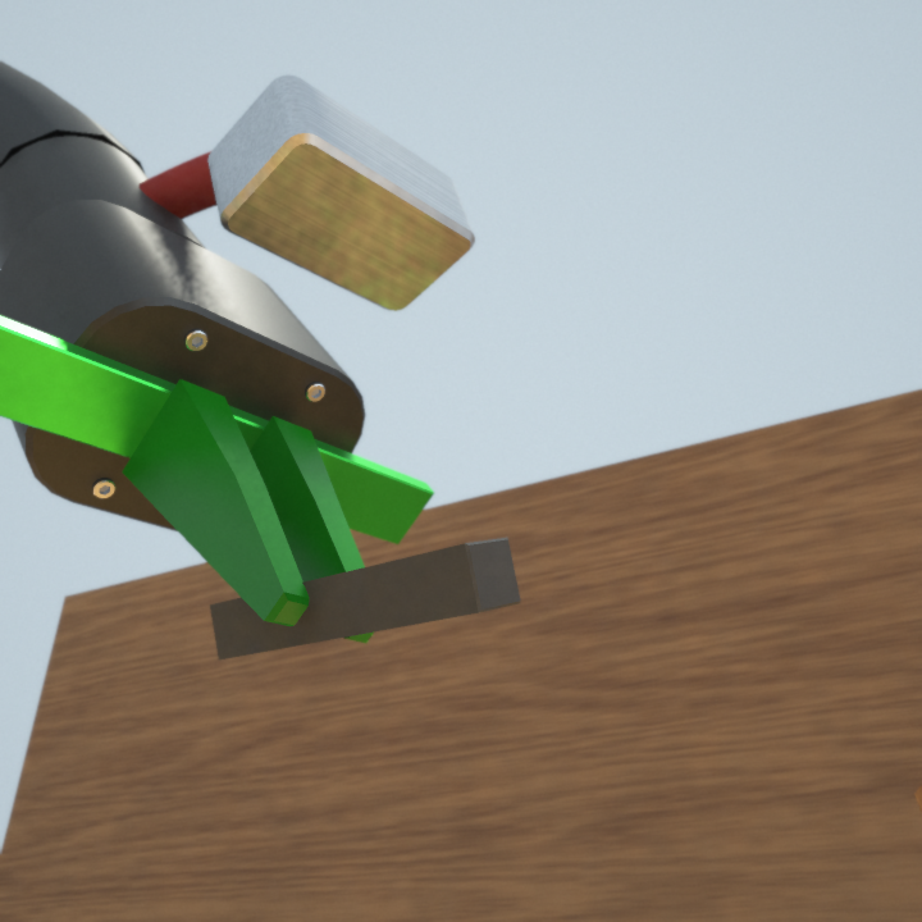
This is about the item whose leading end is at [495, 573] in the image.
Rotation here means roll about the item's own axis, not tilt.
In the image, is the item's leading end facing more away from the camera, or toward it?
toward
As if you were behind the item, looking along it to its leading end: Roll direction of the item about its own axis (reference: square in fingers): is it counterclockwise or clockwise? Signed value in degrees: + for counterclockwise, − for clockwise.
-18
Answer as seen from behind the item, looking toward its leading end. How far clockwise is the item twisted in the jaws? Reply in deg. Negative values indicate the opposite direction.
18
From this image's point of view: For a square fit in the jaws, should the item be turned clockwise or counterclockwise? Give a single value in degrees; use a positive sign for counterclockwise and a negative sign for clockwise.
-18
